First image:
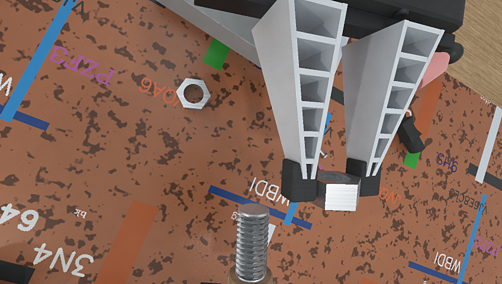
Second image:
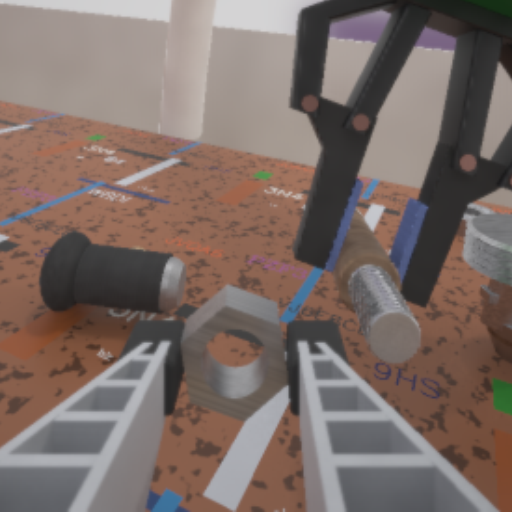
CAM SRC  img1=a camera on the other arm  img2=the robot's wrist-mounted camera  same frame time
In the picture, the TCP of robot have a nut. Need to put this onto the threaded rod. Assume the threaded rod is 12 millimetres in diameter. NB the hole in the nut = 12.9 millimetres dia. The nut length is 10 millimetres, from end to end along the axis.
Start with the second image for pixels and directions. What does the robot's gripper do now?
Tilt the nut's back end 2 degrees left, pivoting on its leading end. Move the nut 33 mm right and 7 mm away from the camera. Then slide it straight on.
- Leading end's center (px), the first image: (331, 200)
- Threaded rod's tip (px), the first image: (253, 208)
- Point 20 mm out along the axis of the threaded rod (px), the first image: (256, 154)
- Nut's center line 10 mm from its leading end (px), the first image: (333, 177)
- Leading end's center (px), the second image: (236, 336)
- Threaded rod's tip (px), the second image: (394, 337)
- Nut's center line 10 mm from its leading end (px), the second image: (234, 363)
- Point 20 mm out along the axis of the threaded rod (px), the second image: (425, 401)
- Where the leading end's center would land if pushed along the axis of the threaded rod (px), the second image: (236, 334)
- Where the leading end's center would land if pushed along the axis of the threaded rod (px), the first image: (331, 202)
